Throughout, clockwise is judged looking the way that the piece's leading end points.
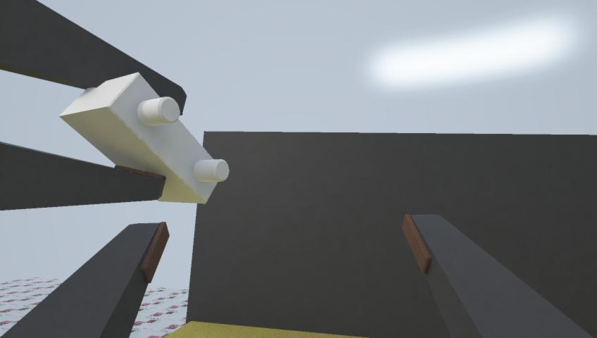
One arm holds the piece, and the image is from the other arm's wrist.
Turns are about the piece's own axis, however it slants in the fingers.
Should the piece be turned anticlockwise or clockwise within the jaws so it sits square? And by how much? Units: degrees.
29° clockwise
